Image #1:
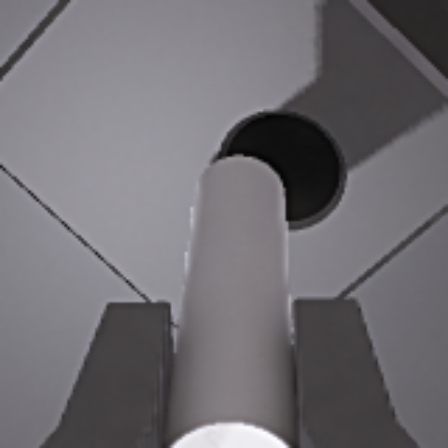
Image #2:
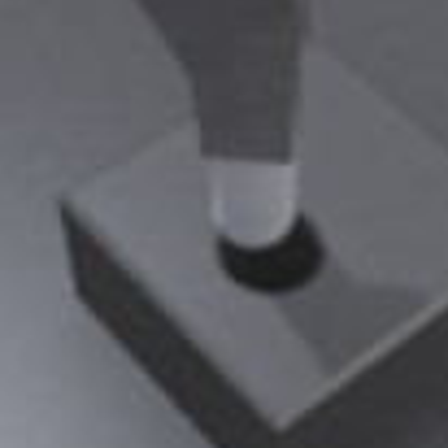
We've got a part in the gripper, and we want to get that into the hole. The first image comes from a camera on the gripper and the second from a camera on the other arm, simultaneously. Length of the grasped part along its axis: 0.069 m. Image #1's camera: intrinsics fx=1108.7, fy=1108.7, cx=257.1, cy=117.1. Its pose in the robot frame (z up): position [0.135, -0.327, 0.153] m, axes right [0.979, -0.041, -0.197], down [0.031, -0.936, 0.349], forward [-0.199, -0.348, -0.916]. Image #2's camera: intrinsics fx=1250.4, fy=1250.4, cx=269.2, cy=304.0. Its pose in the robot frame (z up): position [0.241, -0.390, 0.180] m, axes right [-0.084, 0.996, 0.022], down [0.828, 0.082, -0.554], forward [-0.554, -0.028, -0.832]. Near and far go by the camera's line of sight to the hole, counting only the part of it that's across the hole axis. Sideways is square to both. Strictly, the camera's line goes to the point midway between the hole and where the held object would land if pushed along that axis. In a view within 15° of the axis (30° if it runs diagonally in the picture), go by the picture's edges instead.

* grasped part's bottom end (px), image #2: (254, 210)
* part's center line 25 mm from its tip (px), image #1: (236, 273)
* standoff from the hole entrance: 0.003 m
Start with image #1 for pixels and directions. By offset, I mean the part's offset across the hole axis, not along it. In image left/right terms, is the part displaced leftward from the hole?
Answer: Yes
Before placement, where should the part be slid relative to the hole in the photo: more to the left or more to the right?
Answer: It should be slid more to the right.
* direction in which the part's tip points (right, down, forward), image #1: [0.00, -0.36, 0.93]
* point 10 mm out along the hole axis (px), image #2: (272, 215)
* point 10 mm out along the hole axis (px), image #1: (269, 197)
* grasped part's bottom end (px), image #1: (239, 197)
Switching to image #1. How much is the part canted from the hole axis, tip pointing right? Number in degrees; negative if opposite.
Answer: -11
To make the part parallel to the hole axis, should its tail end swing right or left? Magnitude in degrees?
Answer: 11° left
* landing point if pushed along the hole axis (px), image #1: (242, 191)
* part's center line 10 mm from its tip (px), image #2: (253, 186)
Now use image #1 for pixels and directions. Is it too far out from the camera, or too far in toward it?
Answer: Too far out from the camera, 6 mm.
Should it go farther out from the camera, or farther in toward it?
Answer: Farther in toward the camera, 6 mm.
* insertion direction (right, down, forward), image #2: [-0.02, 0.55, 0.83]
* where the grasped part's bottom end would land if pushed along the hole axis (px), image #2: (254, 219)
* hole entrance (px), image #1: (281, 171)
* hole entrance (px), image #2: (271, 248)
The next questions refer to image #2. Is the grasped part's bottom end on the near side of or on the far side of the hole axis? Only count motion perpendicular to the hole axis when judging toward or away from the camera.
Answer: far side
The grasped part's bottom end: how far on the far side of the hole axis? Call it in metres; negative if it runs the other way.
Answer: 0.007
